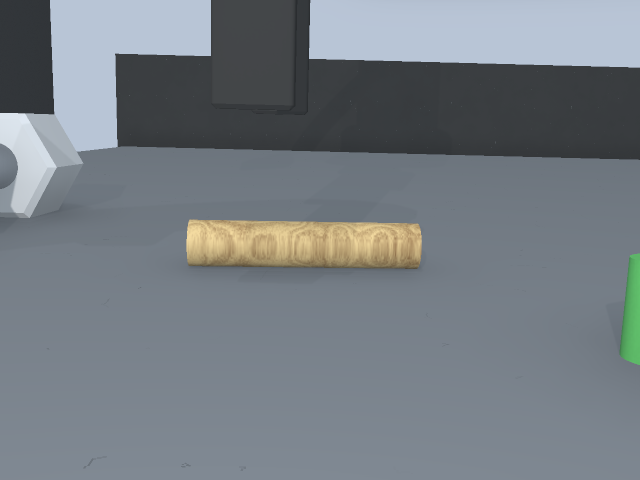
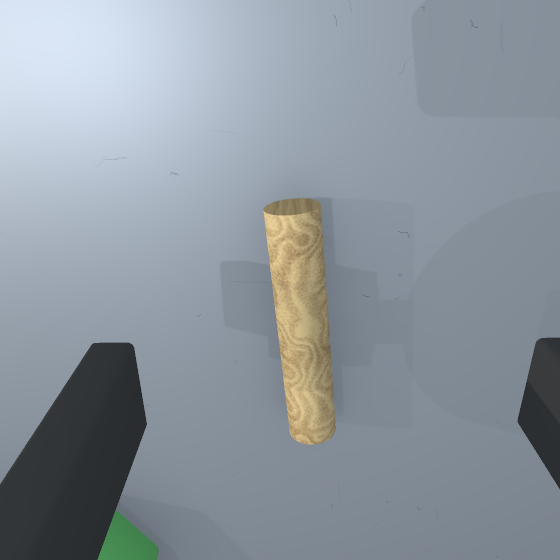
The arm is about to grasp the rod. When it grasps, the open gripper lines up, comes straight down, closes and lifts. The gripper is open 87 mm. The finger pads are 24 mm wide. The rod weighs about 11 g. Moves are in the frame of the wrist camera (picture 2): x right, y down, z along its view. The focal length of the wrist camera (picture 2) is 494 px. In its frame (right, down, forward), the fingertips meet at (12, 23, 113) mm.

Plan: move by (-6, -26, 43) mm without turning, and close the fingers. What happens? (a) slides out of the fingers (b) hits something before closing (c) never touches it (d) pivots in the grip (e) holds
e
